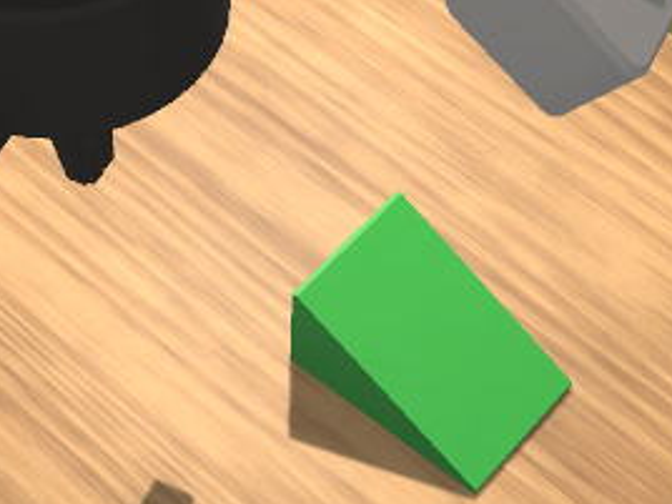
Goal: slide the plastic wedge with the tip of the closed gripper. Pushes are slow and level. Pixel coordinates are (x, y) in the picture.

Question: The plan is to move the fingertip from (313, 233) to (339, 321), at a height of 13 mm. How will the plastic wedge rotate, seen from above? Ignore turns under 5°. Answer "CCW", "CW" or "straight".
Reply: CCW
